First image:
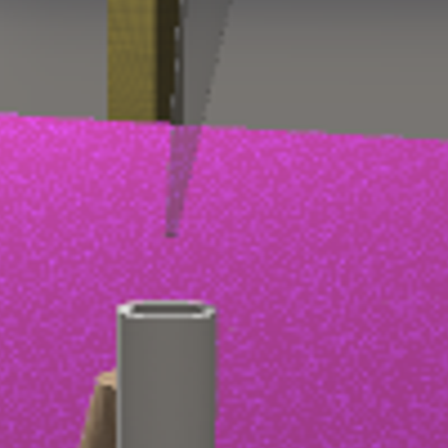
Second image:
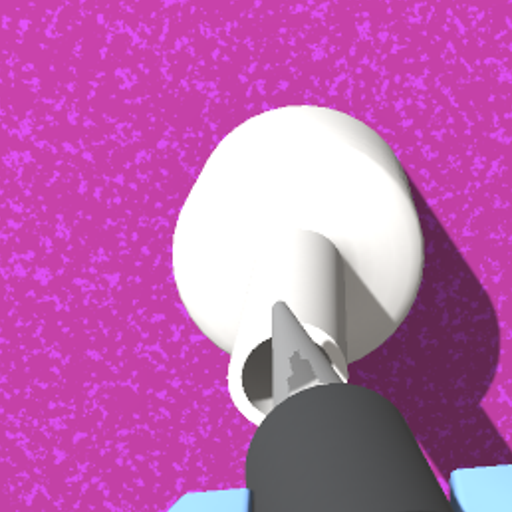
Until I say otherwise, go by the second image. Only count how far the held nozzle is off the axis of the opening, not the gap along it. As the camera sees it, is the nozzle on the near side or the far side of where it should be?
the near side
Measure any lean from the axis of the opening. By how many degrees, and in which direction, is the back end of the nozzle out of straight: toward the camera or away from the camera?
4°, toward the camera
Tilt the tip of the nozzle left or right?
Right
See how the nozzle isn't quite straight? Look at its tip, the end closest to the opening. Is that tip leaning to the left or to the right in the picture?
Left
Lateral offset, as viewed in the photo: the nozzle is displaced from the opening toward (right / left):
Left
